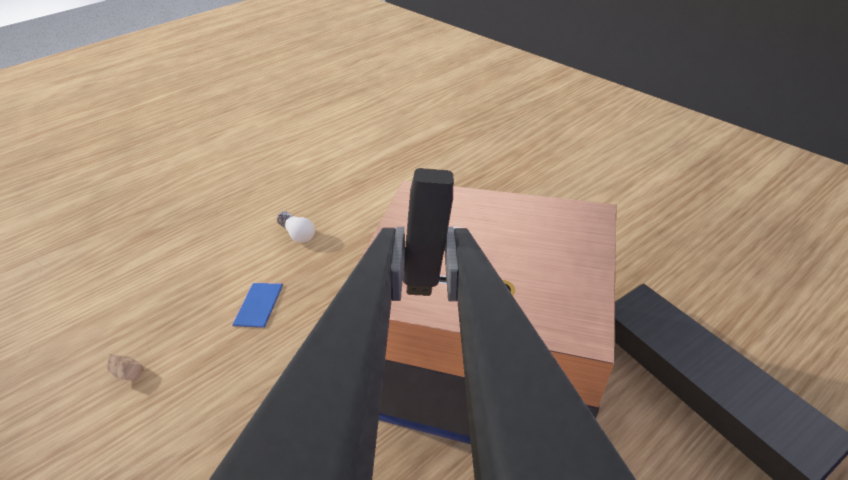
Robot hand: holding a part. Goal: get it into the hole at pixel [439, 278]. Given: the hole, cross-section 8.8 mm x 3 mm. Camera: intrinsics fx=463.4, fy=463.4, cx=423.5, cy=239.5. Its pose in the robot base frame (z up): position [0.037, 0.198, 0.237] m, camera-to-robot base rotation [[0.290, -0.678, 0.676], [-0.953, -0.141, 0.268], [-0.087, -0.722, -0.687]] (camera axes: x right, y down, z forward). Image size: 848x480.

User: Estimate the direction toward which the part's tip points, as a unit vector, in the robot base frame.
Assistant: [-0.02, 0.18, -0.98]
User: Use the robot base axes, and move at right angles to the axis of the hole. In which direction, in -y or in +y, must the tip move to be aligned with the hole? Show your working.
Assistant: Move right ≈ 7.9 mm, along [0.37, -0.93, 0.00]
Move away from the camera ≈ 32.0 mm, along [0.93, 0.37, 0.00]
y: 7.9 × -0.93 + 32.0 × 0.37 = 4.5 mm
Final answer: +y
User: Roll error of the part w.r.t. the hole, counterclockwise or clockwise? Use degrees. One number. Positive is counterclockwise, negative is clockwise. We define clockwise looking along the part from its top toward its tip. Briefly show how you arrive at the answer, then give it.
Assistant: Across its tip, its midline runs from (406, 292) to (431, 293)
Matched to the hole, that would run from (406, 289) to (431, 296)
So it's rolled about 17° counterclockwise
Final answer: 17
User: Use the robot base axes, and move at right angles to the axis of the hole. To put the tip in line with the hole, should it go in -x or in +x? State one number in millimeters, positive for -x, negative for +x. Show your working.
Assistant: Move right ≈ 7.9 mm, along [0.37, -0.93, 0.00]
Move away from the camera ≈ 32.0 mm, along [0.93, 0.37, 0.00]
x: 7.9 × 0.37 + 32.0 × 0.93 = 32.7 mm
Final answer: -32.7
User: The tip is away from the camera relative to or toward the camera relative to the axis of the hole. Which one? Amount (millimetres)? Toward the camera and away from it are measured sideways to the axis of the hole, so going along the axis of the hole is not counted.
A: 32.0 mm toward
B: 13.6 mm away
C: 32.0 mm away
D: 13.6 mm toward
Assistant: A
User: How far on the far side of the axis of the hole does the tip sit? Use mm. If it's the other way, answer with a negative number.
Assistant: -32.0
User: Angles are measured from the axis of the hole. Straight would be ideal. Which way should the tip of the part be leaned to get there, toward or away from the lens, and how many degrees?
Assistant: Toward the lens, 3°
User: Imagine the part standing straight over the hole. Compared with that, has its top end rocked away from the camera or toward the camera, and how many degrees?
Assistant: Toward the camera, 3 degrees.
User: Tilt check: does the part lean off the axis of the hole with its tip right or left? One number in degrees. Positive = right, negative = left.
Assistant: -10
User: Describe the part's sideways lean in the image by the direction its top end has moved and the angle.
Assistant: Right, 10°
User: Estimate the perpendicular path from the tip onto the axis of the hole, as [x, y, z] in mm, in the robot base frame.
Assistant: [32.6, 4.3, 0.0]
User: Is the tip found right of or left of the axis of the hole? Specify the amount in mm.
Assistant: left, 7.9 mm
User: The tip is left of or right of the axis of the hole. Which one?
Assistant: left
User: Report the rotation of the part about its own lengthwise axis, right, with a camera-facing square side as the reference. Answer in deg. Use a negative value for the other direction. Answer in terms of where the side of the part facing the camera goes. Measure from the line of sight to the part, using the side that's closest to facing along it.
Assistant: 5
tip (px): (418, 292)
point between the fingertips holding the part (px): (424, 240)
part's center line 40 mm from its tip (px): (431, 198)
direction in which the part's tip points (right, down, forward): [-0.09, 0.70, 0.71]
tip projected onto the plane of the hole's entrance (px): (426, 346)
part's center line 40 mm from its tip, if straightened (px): (404, 195)
